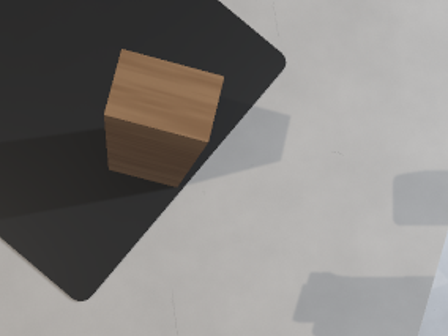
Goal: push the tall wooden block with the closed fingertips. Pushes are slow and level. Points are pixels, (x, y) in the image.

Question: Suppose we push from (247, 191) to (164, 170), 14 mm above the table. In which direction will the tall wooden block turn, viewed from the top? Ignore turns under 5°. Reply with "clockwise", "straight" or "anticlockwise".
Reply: clockwise
